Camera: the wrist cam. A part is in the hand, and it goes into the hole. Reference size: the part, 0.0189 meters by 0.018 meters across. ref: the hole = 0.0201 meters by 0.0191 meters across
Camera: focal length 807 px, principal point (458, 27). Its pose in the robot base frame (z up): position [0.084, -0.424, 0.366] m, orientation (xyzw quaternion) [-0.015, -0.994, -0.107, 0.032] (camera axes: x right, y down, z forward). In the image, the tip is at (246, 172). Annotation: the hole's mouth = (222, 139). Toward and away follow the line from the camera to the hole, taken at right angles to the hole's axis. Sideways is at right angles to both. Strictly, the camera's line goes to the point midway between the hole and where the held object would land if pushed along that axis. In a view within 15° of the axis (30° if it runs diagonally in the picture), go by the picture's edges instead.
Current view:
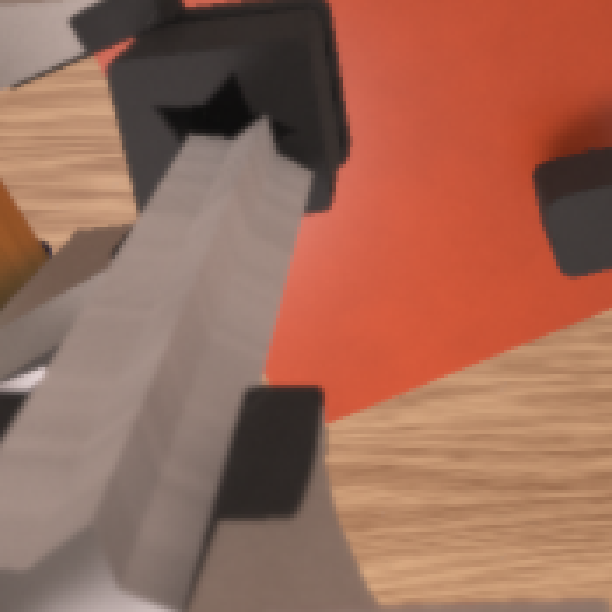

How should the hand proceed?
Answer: Swing the part's rear end 3 degrees toward the viewer, pivoting on its tip. Twist it 9 degrees anticlockwise, as seen from its rear end. Move the part 0.5 cm to the left and 0.3 cm toward the viewer. Then guide it straight in.
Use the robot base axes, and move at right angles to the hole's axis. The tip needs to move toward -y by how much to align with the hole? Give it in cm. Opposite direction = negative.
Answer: +0.5
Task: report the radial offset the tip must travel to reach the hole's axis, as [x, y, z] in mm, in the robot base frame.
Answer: [3.1, -5.1, 0.3]
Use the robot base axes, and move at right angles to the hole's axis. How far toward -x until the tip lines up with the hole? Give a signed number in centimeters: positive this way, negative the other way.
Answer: -0.3
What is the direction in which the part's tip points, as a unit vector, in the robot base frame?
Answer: [-0.02, -0.09, -1.00]
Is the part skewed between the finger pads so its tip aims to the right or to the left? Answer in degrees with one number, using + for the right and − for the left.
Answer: 0
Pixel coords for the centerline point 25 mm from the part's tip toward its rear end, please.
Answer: (205, 270)
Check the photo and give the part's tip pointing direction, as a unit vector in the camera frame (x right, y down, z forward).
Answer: [-0.05, -0.30, 0.95]
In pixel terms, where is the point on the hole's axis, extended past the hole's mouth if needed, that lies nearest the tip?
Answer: (222, 141)
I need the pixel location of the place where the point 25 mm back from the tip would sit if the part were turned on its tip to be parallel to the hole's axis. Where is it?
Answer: (209, 262)
